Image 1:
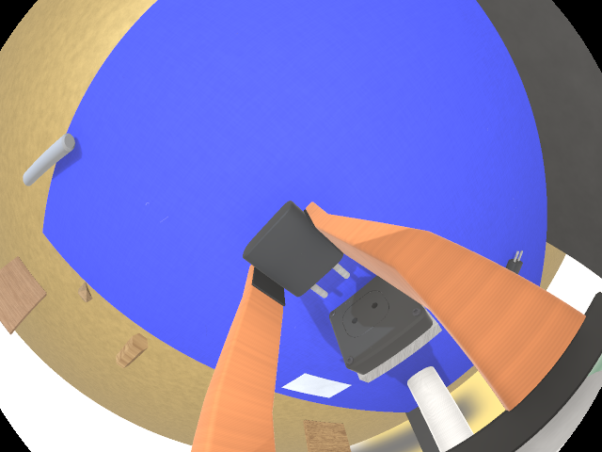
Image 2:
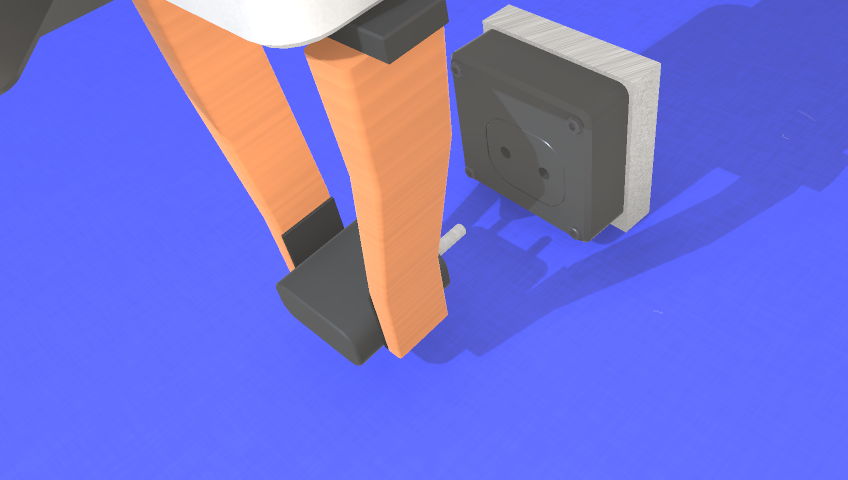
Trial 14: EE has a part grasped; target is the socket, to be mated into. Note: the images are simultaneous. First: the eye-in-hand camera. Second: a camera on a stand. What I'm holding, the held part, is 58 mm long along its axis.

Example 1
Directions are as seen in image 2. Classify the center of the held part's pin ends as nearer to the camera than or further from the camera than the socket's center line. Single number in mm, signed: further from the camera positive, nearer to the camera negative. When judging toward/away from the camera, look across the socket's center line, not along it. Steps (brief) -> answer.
Image 2: leading end at [442, 216], socket at [524, 162]
Image 1: leading end at [336, 286], socket at [364, 313]
Let g be the gap along the axis, d the offset away from image 2's camera, and s the offset downward in image 2
s ≈ -2.1 mm
In image 2 it looks 33.6 mm out along the axis: 0.84 g + 0.54 d = 33.6
In image 1 it looks -1.4 mm across the axis (down is positive): -0.83 d + 0.56 s = -1.4
Solving: g = 39.8 mm, d = 0.3 mm
Answer: 0.3
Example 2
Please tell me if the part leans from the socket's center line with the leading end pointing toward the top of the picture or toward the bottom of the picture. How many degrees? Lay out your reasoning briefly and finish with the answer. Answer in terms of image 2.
Leading end at [442, 216]
50 mm back along its center line: [335, 308]
If it were straight, that would be at [329, 300]
The difference has a component of 9.9 px toward the bottom of the picture
At about 3.12 px/mm, that's 9.9 / 3.12 = 3.2 mm
Its back end leans asin(3.2 / 50) = 4° that way, so its leading end points toward the top of the picture
Answer: 4° up
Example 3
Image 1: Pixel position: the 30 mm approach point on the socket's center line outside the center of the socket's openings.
[342, 294]
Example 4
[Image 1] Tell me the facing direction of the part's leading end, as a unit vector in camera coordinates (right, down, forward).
[0.72, 0.62, 0.30]
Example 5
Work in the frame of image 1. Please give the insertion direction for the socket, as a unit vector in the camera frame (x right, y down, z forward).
[0.68, 0.65, 0.34]
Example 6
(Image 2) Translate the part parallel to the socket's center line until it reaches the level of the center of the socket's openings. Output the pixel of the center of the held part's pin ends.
[520, 158]
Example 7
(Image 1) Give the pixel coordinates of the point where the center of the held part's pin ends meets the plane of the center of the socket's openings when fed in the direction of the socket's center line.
[367, 312]
